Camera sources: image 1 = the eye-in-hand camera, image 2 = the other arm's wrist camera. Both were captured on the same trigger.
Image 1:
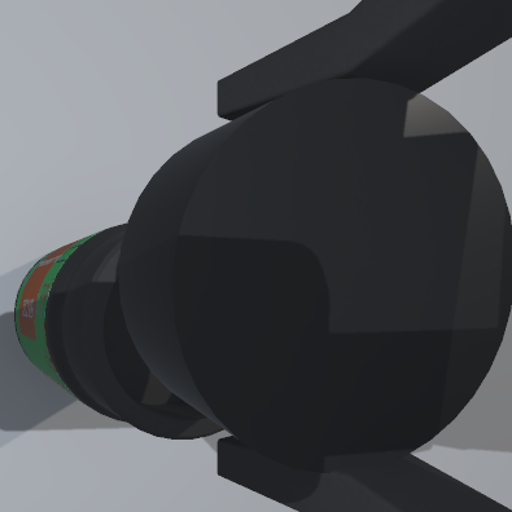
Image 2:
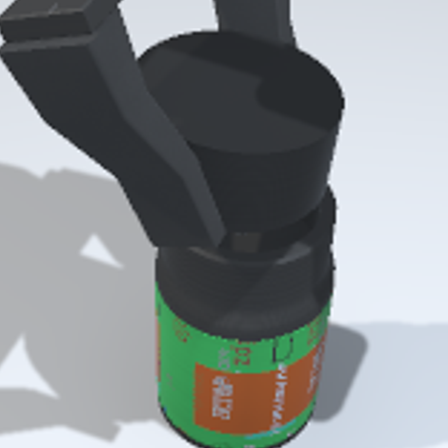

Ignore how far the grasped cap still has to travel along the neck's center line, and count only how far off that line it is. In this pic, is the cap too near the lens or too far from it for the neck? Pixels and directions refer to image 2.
Too near
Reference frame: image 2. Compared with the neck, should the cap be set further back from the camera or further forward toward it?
Further back
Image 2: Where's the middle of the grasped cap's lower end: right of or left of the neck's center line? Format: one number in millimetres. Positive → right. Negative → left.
-6.9
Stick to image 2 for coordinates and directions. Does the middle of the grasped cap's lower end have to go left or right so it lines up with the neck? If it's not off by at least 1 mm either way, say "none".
right
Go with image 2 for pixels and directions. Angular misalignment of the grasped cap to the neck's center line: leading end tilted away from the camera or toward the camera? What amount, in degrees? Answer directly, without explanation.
toward, 3.4°
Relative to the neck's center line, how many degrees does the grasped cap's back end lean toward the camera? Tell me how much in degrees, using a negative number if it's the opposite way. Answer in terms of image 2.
-3.4
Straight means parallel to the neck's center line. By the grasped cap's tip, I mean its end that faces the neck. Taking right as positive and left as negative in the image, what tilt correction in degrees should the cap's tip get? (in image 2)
4.6°
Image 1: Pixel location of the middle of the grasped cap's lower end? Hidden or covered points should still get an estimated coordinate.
(260,274)
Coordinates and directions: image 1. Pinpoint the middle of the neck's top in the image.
(191,328)
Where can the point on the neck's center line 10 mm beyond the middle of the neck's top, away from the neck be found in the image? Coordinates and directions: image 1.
(214,331)
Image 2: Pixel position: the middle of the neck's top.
(249,200)
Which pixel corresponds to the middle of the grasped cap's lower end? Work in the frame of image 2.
(225,165)
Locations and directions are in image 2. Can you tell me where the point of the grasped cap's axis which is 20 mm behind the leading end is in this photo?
(235,102)
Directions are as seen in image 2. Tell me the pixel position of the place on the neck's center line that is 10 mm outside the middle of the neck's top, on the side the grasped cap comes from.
(251,173)
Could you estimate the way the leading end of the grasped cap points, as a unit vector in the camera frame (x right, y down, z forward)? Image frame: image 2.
[-0.11, 0.72, 0.69]
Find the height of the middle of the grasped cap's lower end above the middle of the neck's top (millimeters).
20.3 mm
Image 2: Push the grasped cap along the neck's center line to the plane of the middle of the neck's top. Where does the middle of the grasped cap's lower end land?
(223,222)
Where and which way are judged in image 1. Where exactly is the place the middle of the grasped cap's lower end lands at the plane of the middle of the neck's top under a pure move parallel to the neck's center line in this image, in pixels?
(205,277)
